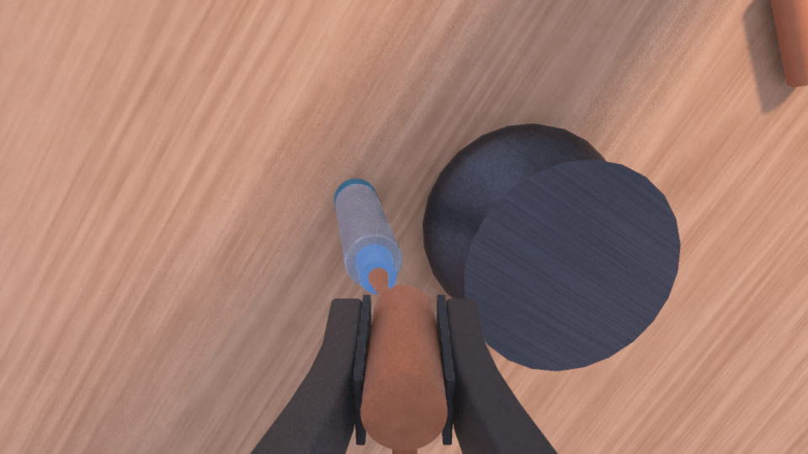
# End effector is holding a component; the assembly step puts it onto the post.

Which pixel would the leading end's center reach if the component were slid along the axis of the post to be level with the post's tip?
(393,283)

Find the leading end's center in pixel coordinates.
(404,313)

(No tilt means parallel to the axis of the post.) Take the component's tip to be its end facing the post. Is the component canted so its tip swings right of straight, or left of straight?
Right

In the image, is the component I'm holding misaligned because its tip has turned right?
Yes

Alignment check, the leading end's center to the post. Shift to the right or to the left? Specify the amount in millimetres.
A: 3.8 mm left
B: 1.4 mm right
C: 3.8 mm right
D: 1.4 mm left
A

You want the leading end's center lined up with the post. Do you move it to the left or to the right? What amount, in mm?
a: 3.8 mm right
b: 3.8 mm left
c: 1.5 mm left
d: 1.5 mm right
b

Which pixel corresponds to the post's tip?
(381,288)

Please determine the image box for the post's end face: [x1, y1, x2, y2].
[375, 282, 388, 294]

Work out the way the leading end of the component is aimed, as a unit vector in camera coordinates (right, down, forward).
[0.00, -0.25, 0.97]

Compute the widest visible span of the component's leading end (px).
61 px

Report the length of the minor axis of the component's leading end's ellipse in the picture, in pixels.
56 px

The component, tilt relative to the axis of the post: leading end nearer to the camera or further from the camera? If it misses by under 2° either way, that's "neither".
further

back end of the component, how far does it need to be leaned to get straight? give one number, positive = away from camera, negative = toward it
+7°

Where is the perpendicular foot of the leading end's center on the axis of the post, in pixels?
(390,319)

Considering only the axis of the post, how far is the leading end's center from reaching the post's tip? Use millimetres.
19.3 mm
